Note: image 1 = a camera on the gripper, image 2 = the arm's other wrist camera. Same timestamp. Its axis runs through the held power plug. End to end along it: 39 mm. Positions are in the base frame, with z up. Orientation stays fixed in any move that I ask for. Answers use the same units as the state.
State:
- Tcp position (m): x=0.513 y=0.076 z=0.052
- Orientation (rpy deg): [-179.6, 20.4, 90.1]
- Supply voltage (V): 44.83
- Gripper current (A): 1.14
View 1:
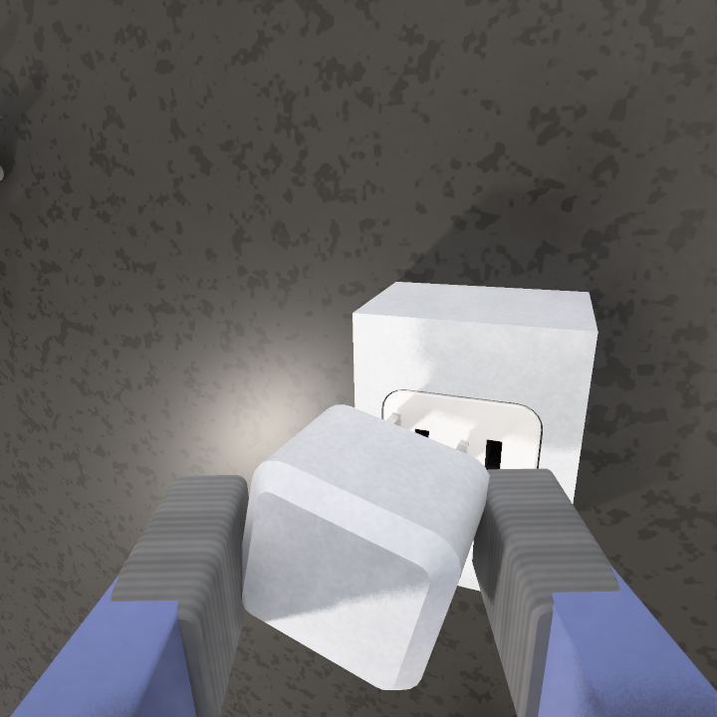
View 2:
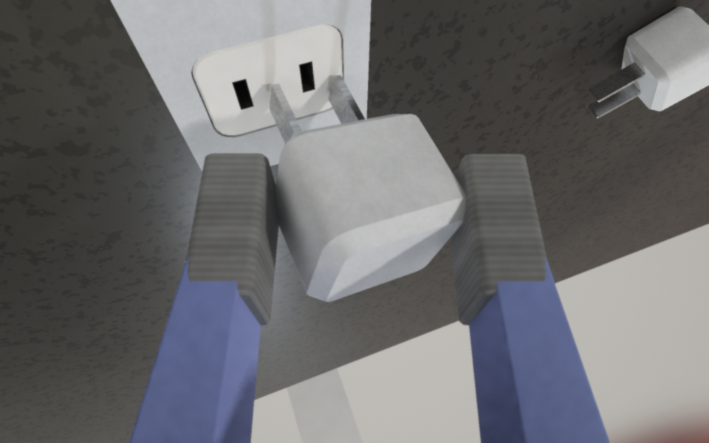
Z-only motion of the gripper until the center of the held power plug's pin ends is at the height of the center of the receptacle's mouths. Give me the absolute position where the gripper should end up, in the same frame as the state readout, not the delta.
x=0.513 y=0.076 z=0.051

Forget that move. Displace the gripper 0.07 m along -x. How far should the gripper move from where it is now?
x=-0.070 y=0.000 z=0.000
